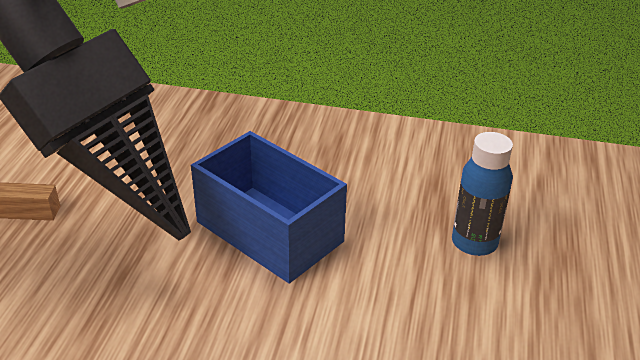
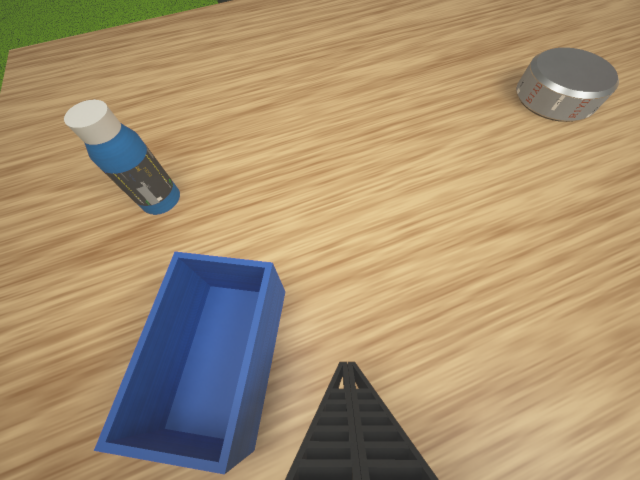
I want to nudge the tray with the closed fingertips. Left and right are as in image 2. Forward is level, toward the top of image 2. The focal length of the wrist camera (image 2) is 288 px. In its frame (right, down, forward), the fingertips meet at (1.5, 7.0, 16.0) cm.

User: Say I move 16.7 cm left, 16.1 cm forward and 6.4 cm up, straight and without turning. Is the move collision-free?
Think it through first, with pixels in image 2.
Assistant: Path of the gripper's tip: (347, 366) to (77, 82)
Height above the table: 5.1 cm to 11.5 cm
Nothing is in the way.
Answer: Yes.

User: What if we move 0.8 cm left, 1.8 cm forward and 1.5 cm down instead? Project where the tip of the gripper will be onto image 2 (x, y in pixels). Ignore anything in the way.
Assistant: (332, 337)

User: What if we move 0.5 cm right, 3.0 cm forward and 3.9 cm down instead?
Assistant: (349, 324)

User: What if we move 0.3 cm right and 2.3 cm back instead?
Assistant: (355, 414)

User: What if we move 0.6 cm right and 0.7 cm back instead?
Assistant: (359, 380)
